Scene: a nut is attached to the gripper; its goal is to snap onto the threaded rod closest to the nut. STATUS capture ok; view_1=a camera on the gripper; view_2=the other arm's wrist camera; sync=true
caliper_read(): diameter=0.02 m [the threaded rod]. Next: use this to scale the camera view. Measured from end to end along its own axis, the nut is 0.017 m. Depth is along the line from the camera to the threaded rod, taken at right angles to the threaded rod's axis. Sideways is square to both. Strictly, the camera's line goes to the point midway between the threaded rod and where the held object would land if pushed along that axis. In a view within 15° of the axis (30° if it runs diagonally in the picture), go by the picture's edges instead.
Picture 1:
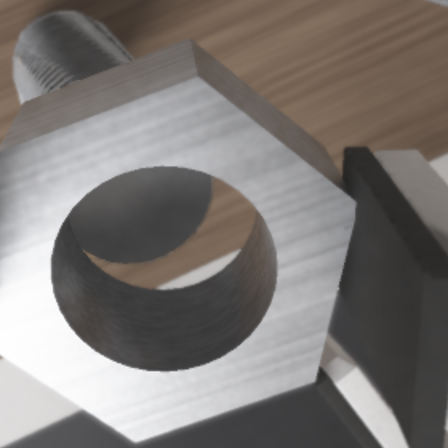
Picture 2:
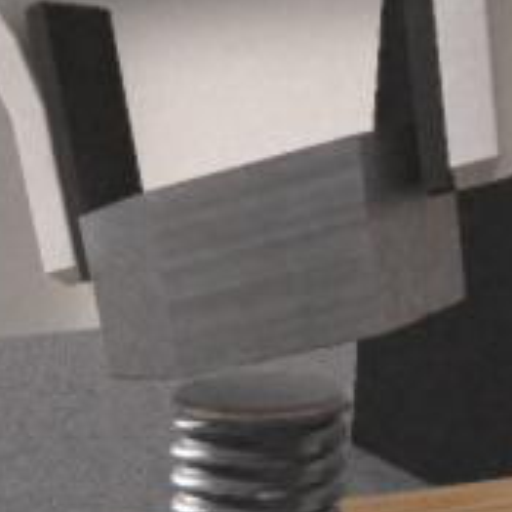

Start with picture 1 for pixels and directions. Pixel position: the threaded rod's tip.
(134, 191)
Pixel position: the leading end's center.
(162, 204)
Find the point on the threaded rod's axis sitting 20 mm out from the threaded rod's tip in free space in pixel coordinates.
(174, 265)
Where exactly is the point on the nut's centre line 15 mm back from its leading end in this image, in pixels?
(164, 263)
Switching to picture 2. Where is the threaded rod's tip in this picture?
(259, 388)
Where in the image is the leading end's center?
(280, 340)
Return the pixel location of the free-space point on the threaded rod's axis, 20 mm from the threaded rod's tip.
(265, 188)
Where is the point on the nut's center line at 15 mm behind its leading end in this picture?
(257, 190)
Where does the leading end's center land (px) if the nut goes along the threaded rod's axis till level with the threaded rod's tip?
(278, 389)
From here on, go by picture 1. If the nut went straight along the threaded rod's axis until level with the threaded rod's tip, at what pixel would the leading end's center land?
(152, 188)
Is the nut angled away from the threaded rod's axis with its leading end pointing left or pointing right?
Right
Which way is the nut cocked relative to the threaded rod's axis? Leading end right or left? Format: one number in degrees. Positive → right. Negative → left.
11
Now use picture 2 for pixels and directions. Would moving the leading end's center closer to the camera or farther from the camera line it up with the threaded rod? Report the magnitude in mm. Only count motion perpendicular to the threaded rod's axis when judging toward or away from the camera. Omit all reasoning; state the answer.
Farther, 0.6 mm
